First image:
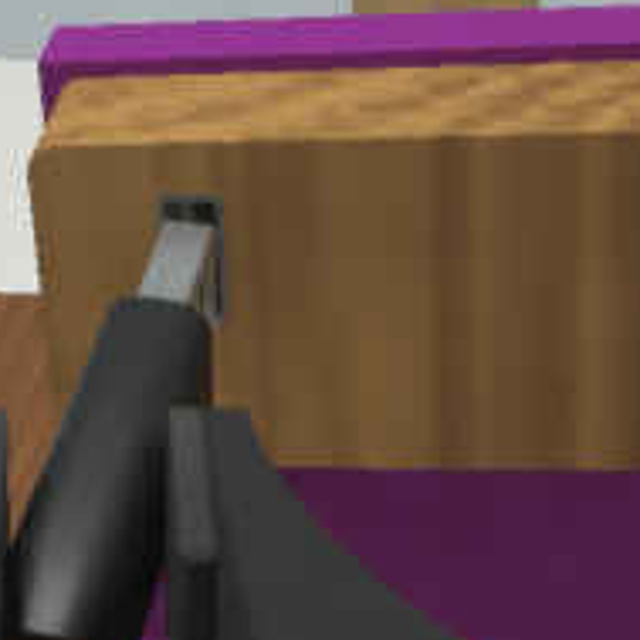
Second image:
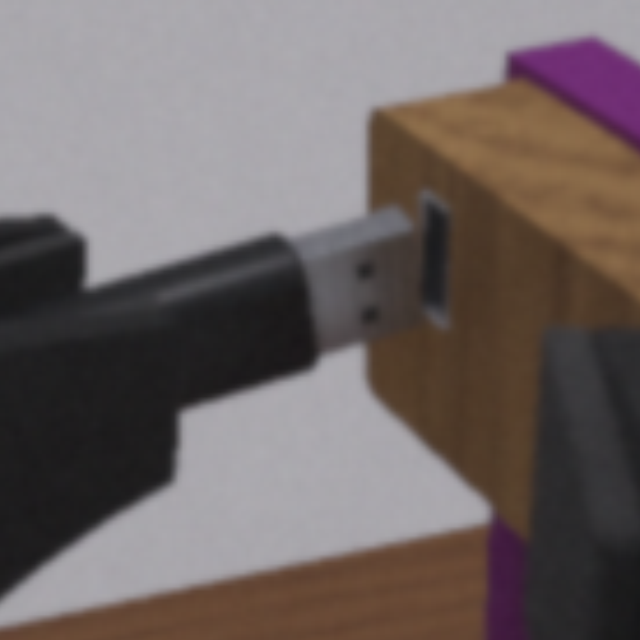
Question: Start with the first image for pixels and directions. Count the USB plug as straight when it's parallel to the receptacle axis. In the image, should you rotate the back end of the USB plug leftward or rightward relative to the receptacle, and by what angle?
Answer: Rightward, 5°

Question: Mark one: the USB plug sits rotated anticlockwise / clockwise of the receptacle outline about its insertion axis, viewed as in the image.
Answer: clockwise

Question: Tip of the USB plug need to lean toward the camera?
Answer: No
